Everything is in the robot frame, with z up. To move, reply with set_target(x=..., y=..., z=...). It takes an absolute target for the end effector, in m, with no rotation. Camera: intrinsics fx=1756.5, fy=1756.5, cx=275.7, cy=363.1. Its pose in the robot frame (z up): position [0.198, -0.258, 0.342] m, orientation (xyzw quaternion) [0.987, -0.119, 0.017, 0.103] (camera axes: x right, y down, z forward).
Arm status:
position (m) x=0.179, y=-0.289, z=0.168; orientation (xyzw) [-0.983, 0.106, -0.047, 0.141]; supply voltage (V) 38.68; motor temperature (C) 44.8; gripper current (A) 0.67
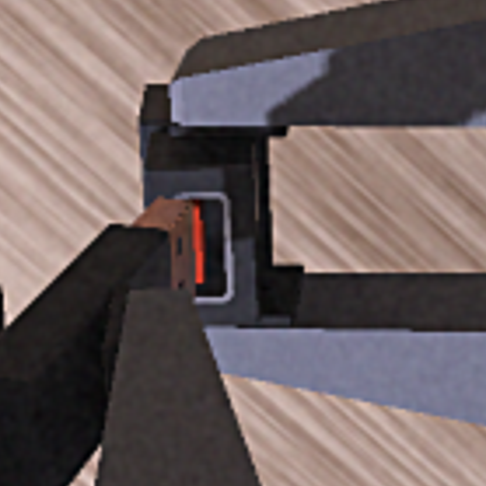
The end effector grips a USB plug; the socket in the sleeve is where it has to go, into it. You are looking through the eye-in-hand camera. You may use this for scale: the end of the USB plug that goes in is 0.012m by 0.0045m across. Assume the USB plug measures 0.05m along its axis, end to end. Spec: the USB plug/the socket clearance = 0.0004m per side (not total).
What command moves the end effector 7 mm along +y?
set_target(x=0.179, y=-0.282, z=0.168)
